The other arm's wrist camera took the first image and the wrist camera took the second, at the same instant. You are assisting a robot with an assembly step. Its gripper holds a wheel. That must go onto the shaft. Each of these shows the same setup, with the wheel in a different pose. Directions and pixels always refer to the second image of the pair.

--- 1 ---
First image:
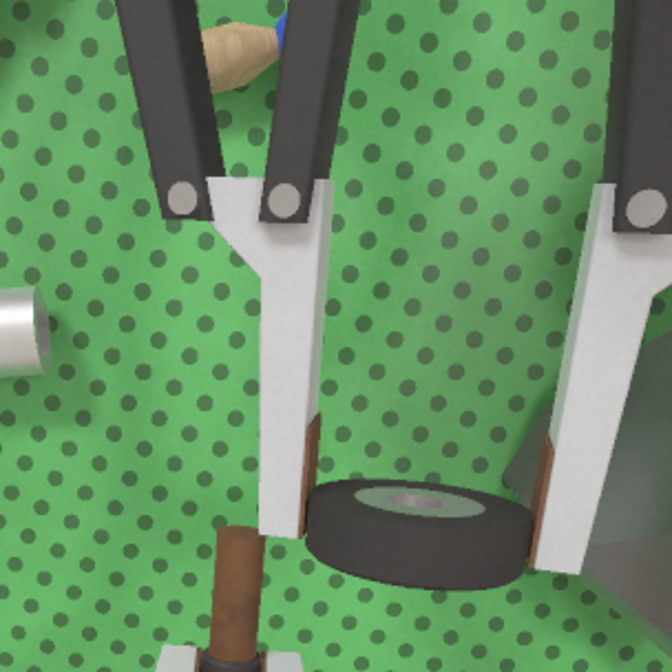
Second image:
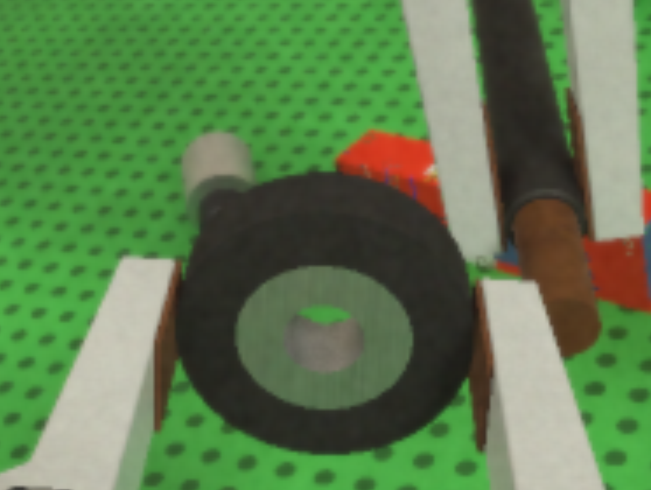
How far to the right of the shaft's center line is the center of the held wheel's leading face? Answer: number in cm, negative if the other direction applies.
-2.86

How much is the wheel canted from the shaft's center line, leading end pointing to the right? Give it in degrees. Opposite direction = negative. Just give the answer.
0

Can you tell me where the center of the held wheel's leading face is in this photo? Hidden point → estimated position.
(326, 291)

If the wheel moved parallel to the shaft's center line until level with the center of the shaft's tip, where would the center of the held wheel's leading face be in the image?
(326, 290)

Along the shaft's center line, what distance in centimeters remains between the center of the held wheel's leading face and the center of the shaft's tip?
0.02 cm

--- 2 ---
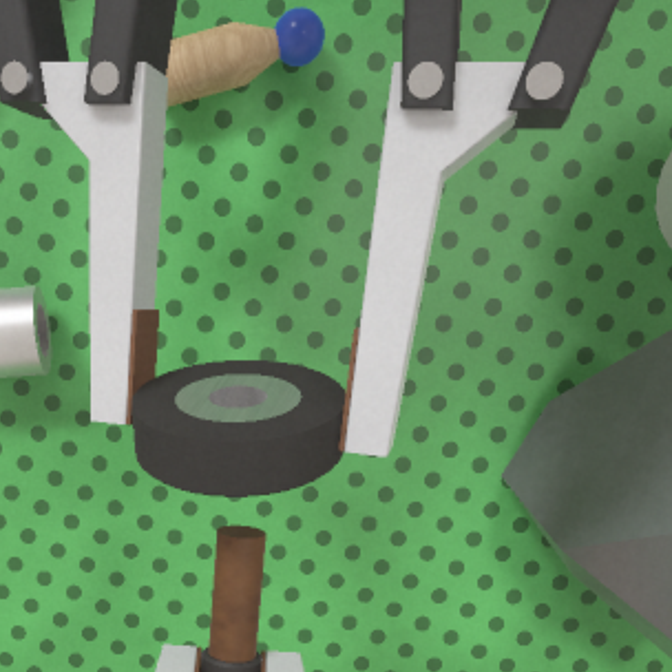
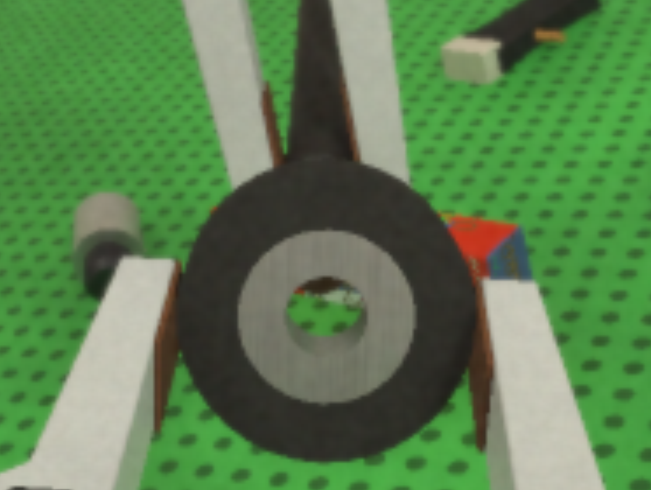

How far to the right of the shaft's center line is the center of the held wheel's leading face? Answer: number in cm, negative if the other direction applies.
0.08

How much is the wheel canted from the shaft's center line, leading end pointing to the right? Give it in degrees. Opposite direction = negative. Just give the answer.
-2

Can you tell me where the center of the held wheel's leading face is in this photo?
(324, 297)

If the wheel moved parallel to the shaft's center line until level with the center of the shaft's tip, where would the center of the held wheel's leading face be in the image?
(325, 240)

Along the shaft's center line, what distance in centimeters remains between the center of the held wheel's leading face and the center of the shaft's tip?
1.51 cm

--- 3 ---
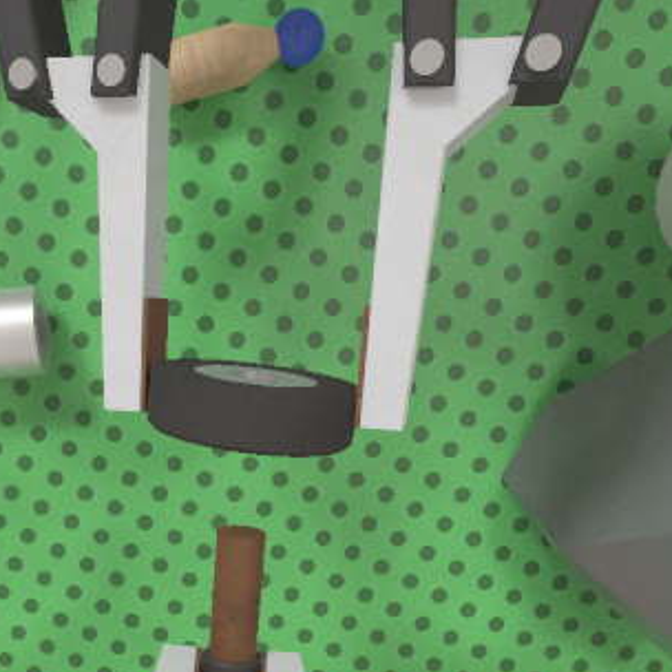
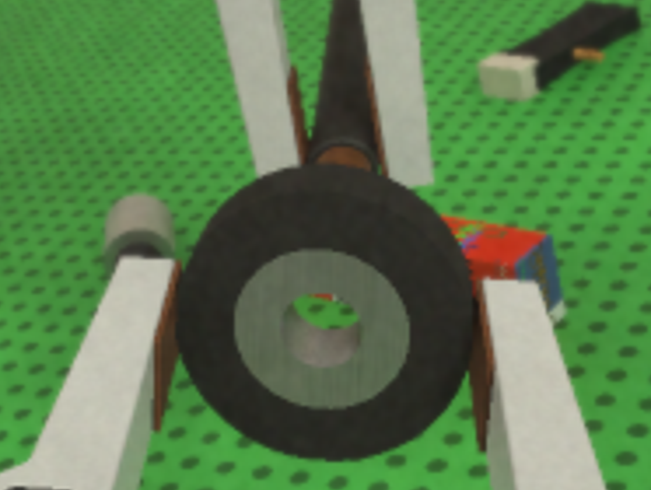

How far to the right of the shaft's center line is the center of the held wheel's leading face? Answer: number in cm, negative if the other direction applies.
-0.02

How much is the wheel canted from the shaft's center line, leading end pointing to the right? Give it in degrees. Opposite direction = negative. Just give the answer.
4

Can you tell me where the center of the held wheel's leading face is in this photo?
(329, 294)

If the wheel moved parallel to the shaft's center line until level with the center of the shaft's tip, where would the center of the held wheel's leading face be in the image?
(335, 230)

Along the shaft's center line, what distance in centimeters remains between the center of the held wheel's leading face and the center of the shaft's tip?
1.79 cm
